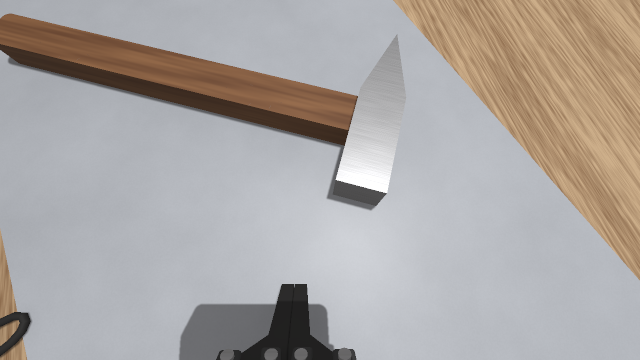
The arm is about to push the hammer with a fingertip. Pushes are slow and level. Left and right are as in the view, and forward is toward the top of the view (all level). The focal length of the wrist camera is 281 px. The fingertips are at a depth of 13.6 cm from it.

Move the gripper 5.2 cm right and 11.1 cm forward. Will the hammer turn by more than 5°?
Yes.
